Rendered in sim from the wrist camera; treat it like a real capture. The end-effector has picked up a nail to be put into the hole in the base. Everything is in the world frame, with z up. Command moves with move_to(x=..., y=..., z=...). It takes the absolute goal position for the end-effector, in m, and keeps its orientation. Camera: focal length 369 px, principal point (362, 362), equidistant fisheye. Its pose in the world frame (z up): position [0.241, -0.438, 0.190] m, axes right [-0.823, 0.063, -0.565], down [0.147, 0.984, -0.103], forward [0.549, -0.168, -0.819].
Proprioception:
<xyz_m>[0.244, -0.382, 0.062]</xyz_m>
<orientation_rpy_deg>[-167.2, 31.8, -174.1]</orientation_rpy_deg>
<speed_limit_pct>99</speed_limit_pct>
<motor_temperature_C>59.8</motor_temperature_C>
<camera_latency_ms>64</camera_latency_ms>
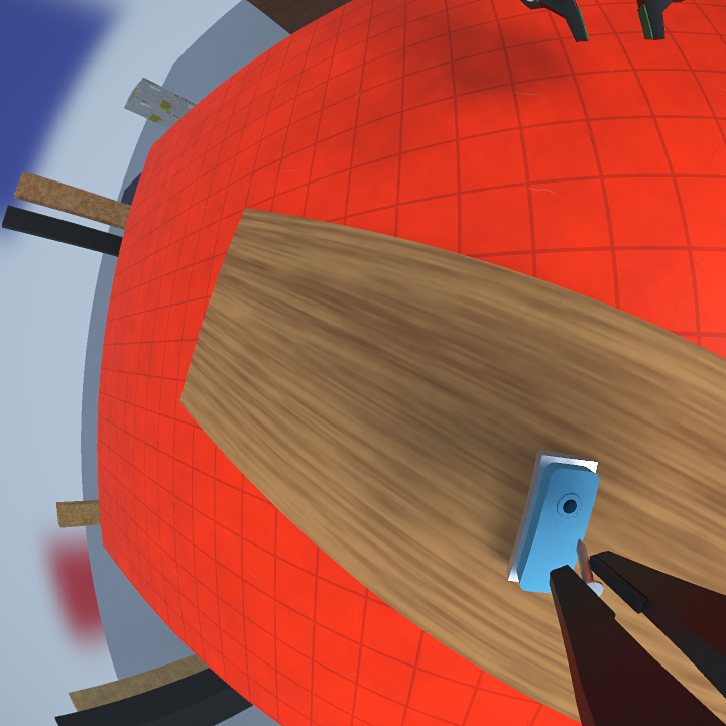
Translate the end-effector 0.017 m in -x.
move_to(x=0.227, y=-0.382, z=0.062)
